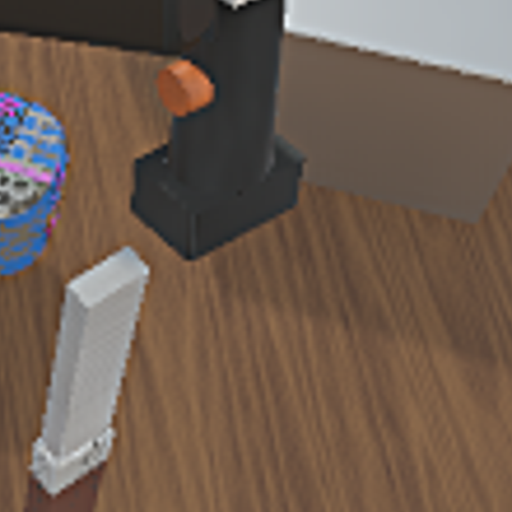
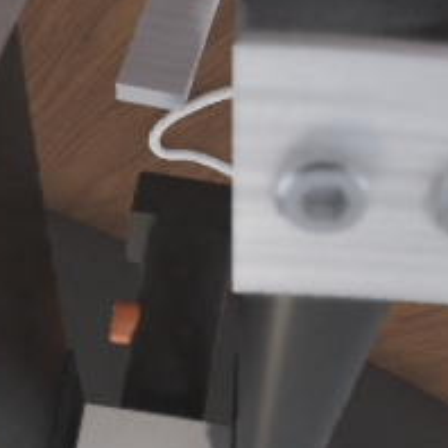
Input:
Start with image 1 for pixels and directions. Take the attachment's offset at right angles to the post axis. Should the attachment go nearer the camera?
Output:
Yes
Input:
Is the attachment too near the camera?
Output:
No
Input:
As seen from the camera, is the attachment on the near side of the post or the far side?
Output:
far
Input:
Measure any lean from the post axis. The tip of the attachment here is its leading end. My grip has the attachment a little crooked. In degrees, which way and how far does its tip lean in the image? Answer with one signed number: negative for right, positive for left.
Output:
-7°
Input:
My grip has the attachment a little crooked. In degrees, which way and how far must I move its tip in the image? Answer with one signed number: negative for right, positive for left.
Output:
7°
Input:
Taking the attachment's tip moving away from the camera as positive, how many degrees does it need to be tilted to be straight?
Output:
12°
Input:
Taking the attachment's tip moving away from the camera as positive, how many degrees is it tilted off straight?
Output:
-12°
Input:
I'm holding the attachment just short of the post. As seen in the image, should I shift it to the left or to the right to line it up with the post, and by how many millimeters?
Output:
To the left, 11 mm
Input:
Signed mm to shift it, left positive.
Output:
11 mm
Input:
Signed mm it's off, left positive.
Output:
-11 mm
